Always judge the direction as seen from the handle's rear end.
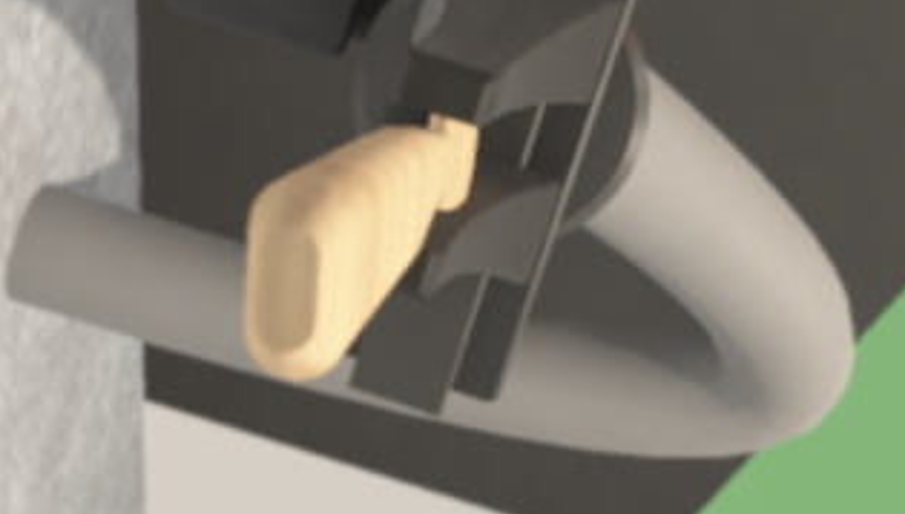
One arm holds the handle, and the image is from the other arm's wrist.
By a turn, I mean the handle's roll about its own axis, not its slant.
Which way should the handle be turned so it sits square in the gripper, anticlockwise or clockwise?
Anticlockwise
